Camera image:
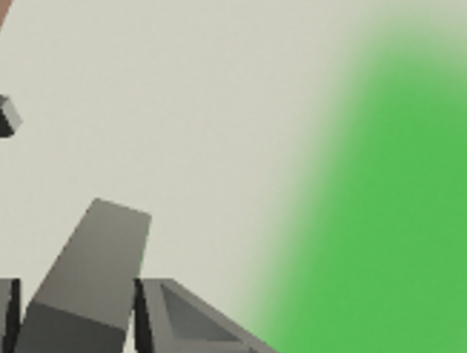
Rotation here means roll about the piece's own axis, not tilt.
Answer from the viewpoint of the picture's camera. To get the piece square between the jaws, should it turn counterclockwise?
yes
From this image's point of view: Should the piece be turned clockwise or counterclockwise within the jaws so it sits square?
counterclockwise
